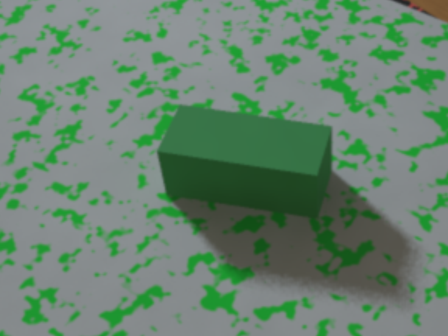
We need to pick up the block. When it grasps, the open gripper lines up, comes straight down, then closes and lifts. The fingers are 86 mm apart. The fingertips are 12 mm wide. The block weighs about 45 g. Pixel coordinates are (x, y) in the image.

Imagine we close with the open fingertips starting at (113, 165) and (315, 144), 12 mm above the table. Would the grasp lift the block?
No.
